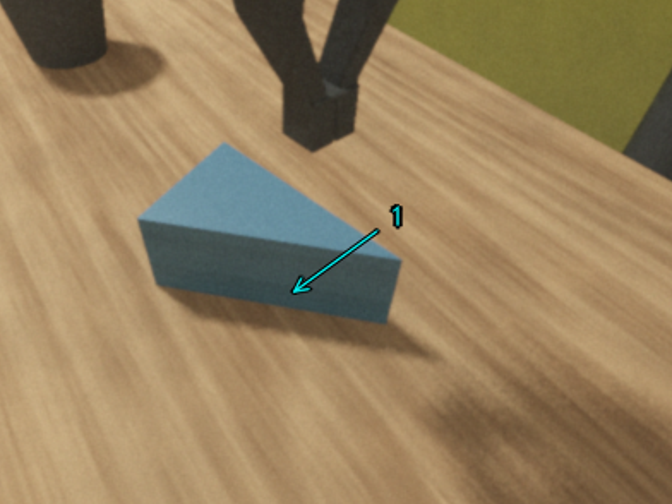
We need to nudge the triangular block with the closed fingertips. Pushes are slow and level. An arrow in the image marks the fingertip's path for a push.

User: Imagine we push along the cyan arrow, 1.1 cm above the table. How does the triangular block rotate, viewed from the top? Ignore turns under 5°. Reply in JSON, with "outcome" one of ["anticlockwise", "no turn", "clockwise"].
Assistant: {"outcome": "clockwise"}
